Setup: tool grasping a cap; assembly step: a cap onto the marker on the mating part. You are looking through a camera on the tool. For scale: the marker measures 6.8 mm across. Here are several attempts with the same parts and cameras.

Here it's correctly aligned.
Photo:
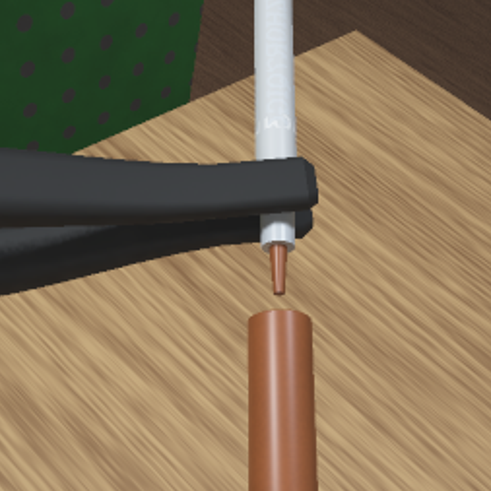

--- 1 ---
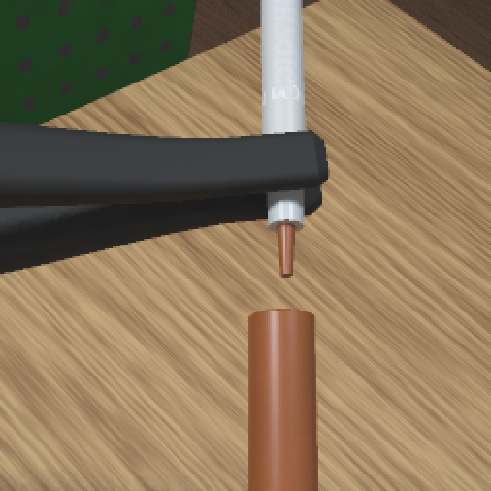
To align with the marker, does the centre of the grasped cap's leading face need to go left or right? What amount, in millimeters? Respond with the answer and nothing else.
1 mm right
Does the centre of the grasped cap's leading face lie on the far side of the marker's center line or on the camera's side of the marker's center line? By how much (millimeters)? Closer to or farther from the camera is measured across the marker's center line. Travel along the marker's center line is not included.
1 mm to the far side
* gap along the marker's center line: 7 mm

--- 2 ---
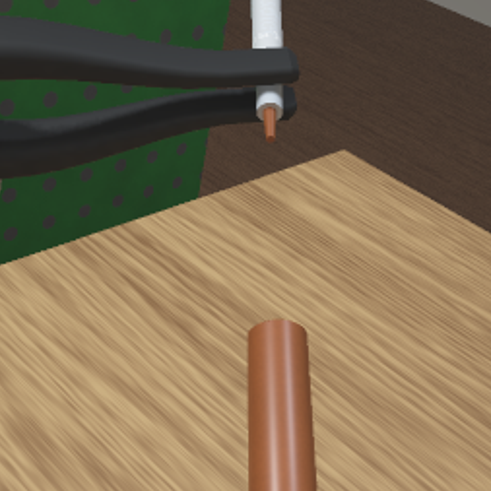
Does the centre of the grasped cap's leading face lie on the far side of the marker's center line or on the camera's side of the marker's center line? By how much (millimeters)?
4 mm to the camera's side
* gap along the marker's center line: 55 mm

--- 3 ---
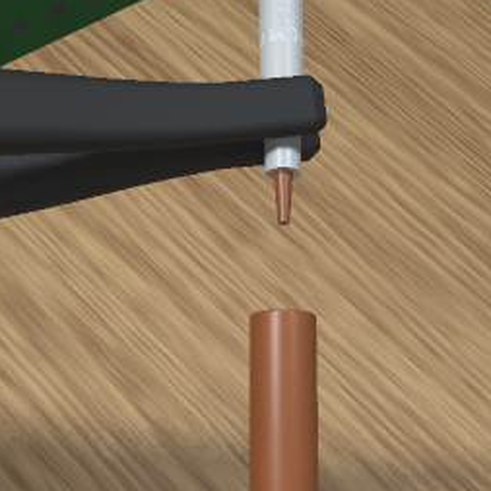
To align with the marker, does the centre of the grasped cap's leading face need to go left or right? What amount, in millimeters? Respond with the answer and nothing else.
0 mm
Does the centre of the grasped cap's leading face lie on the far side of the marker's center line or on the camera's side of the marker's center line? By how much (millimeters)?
0 mm
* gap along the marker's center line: 16 mm

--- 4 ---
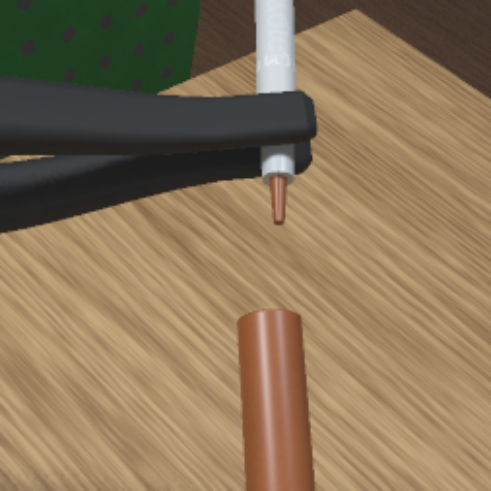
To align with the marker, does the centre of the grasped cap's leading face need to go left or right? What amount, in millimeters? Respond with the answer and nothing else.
2 mm right
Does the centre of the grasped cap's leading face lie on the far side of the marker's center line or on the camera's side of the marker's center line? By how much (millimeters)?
2 mm to the camera's side
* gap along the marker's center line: 19 mm
